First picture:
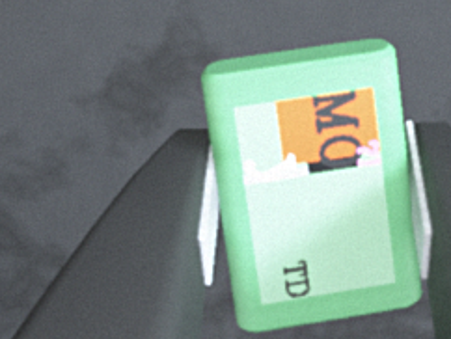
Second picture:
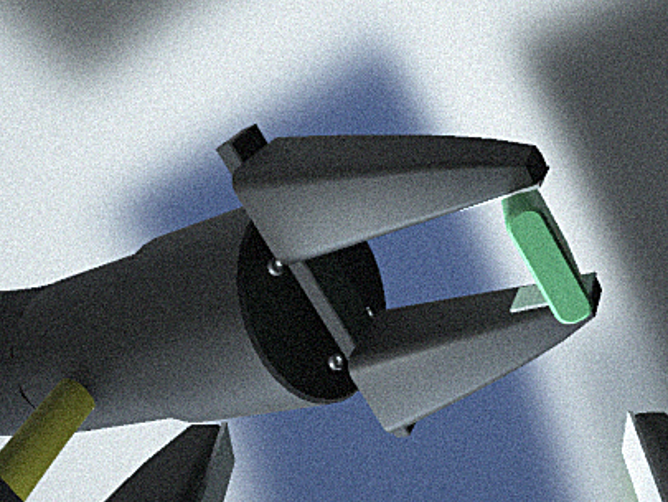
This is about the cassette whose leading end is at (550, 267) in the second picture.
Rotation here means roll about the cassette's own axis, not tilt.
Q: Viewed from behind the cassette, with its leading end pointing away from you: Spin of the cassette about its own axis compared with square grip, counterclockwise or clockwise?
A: clockwise
